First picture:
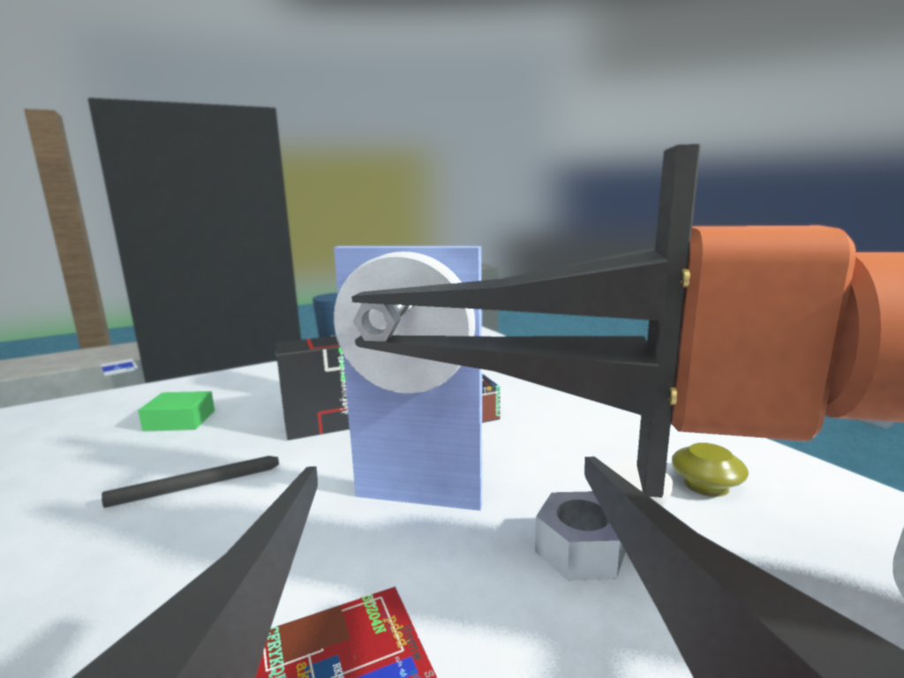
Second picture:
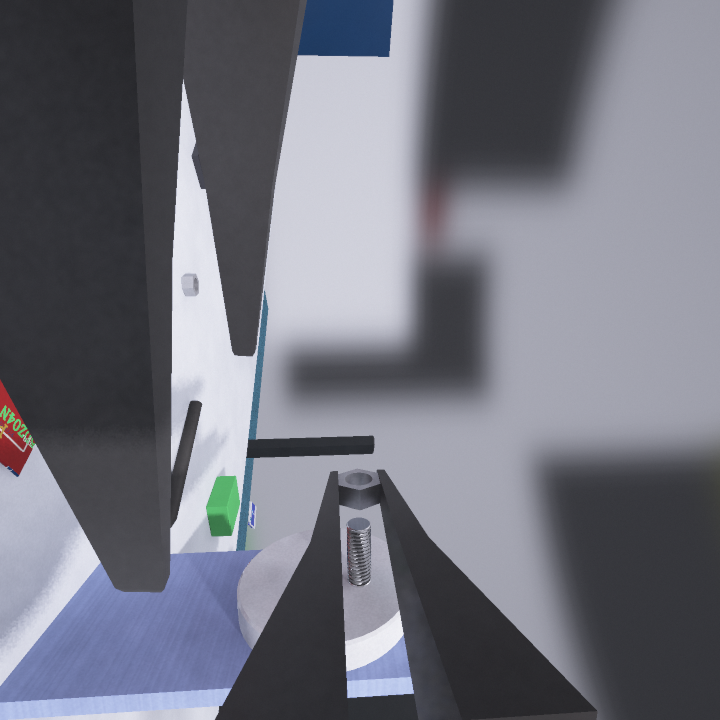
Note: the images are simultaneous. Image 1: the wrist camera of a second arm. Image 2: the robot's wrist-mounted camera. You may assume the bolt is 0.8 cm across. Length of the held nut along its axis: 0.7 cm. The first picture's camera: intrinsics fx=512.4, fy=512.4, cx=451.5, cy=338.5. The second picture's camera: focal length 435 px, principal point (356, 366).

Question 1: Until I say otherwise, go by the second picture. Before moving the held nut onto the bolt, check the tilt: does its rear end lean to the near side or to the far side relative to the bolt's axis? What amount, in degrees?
0°
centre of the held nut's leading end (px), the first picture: (380, 317)
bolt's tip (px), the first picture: (389, 311)
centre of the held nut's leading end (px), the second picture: (358, 498)
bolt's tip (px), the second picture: (358, 523)
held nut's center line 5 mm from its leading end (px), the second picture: (358, 484)
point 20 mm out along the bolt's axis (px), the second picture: (358, 465)
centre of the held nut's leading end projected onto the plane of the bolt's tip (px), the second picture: (359, 523)
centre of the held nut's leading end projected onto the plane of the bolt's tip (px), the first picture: (389, 311)
